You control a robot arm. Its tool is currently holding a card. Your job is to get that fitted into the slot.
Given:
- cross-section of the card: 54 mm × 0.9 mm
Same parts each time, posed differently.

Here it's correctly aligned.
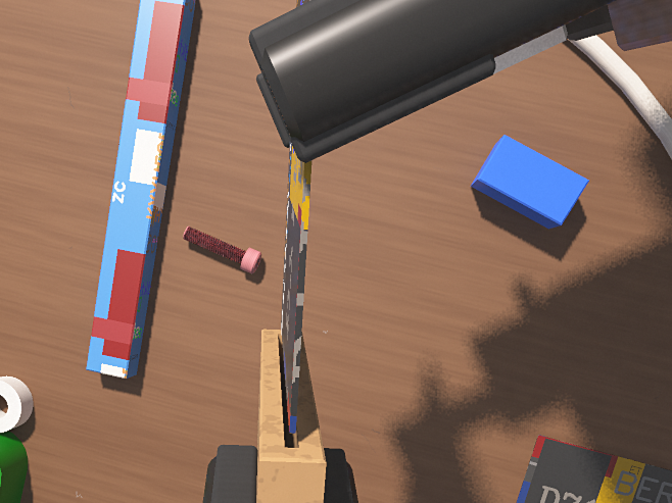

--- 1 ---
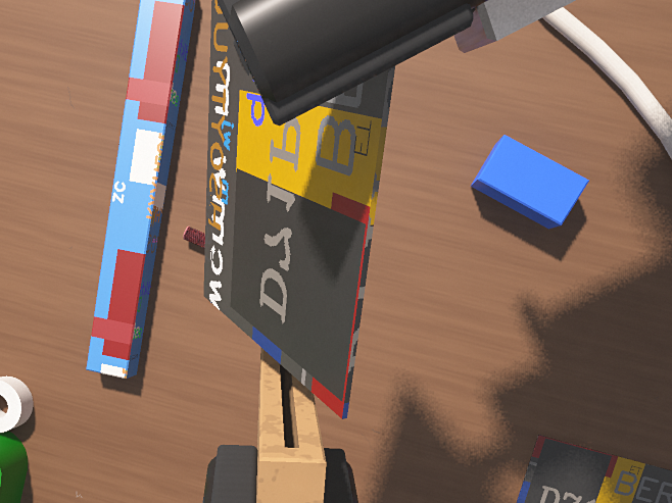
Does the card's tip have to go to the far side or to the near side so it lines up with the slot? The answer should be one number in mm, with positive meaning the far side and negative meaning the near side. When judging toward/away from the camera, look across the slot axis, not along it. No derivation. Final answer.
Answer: -0.1
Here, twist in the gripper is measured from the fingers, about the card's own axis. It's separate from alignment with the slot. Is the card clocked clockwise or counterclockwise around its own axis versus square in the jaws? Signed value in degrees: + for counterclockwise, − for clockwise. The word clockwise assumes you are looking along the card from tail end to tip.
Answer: +27
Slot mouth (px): (286, 378)
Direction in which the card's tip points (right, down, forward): [-0.07, 0.90, 0.43]
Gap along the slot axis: 5.7 mm

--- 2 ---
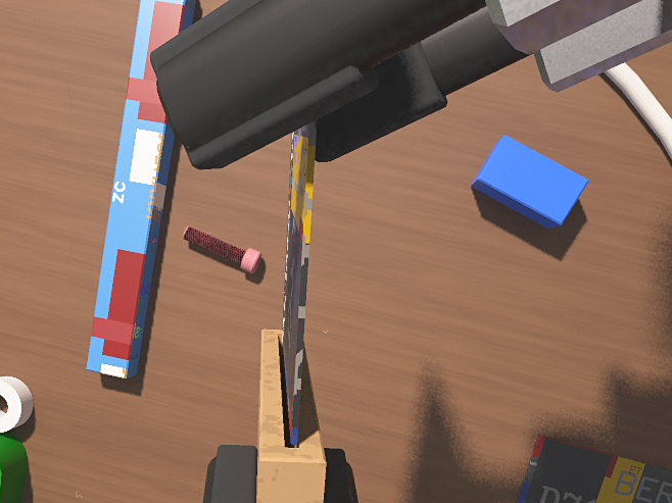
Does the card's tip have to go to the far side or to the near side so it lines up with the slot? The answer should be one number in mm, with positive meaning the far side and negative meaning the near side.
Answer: +0.1
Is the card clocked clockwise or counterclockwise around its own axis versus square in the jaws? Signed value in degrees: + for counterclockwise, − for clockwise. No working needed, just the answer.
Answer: +25
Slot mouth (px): (286, 378)
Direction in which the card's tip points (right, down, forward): [-0.04, 0.94, 0.34]
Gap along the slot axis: 0.2 mm

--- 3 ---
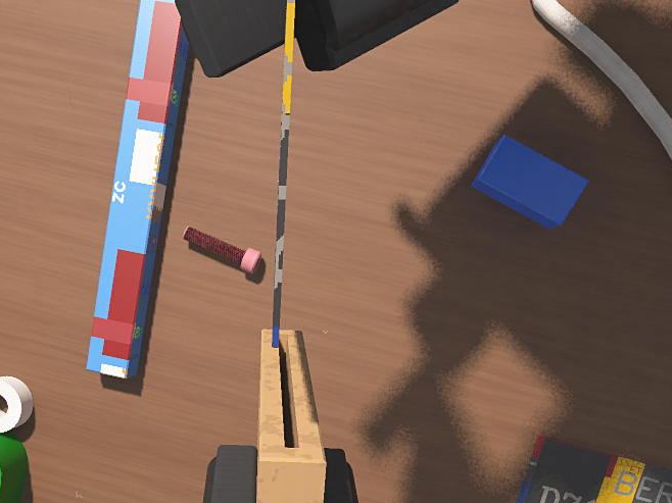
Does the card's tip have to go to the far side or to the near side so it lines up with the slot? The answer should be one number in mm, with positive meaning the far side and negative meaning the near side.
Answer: +3.5
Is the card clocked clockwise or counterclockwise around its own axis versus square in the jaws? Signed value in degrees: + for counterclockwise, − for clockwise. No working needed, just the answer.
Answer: -27
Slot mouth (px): (286, 378)
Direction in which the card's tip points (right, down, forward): [-0.04, 0.96, 0.26]
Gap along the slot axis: 13.3 mm

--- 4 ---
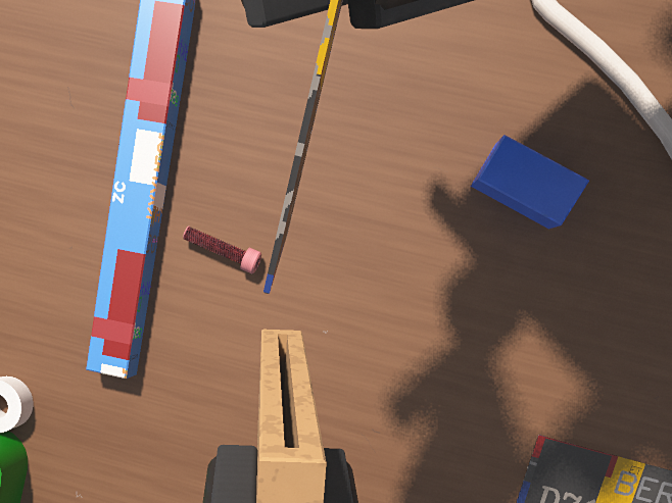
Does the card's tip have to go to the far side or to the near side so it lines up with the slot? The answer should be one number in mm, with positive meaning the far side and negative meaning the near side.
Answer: -4.6
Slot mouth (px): (286, 378)
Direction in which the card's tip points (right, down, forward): [-0.22, 0.91, 0.35]
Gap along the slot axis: 20.9 mm

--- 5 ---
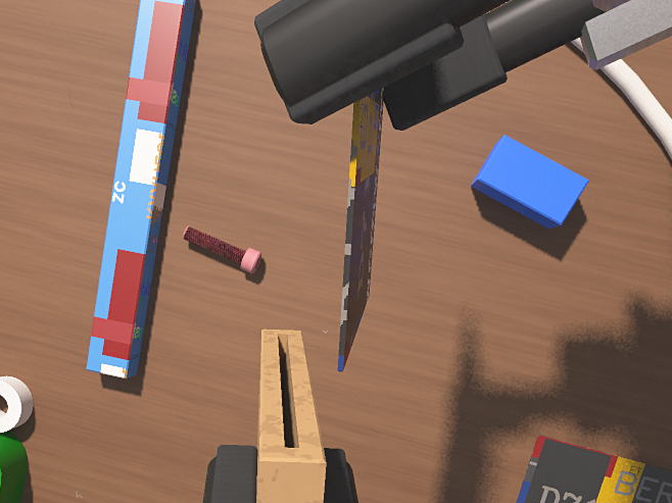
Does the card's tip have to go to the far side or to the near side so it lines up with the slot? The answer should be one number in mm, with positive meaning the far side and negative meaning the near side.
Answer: -14.7
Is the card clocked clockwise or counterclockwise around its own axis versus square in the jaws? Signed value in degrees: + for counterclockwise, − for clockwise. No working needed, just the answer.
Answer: +12
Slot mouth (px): (286, 378)
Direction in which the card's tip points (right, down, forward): [-0.02, 0.94, 0.33]
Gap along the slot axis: 6.2 mm

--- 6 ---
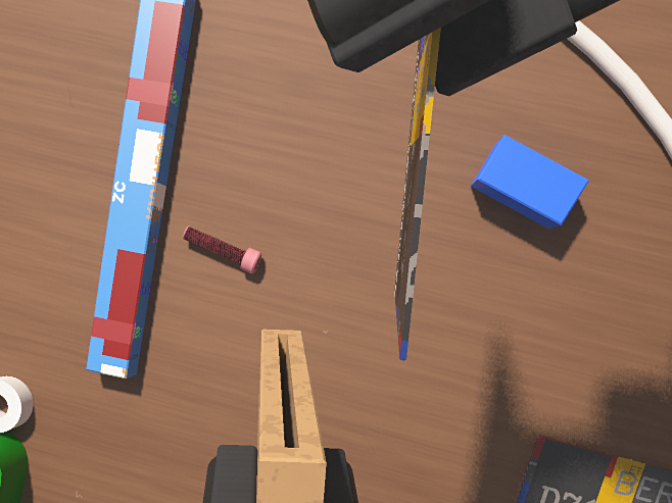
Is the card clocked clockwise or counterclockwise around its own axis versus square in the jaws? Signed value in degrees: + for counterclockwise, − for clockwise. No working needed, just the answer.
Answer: +18
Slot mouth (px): (286, 378)
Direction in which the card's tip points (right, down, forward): [-0.04, 0.96, 0.29]
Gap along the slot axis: 12.4 mm

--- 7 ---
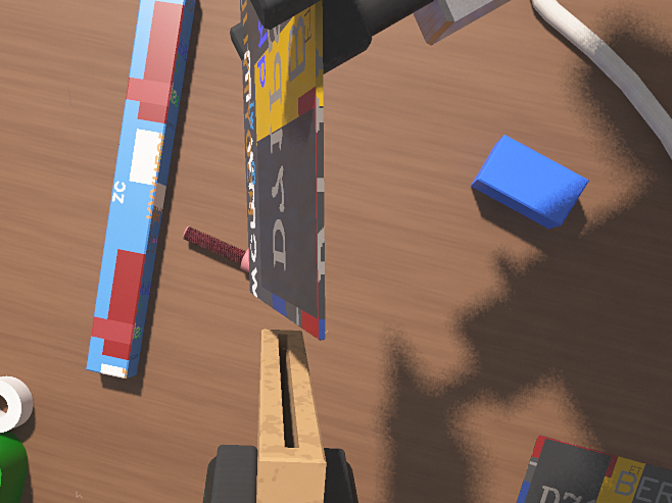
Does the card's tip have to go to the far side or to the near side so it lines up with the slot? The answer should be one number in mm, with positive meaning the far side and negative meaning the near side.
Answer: +3.6
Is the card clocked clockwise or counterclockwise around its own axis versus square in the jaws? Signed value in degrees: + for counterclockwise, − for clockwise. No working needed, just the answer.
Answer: +11
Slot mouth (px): (286, 378)
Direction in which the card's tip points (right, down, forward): [0.03, 0.97, 0.23]
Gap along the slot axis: 13.3 mm
